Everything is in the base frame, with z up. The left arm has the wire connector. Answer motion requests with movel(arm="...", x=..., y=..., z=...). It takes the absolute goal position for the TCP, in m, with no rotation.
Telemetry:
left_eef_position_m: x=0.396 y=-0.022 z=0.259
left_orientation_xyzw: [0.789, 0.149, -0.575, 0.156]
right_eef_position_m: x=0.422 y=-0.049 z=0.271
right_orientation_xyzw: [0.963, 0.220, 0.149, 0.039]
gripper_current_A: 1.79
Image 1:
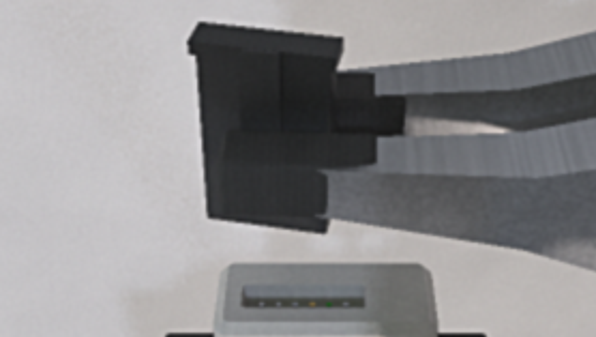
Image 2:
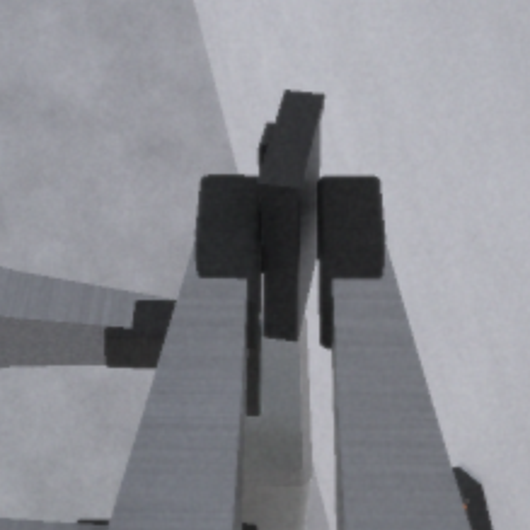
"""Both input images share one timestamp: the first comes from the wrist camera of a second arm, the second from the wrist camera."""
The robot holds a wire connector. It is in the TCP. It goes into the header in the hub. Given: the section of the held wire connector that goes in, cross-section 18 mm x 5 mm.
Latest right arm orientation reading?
[0.963, 0.220, 0.149, 0.039]
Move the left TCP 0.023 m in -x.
movel(arm="left", x=0.373, y=-0.022, z=0.259)
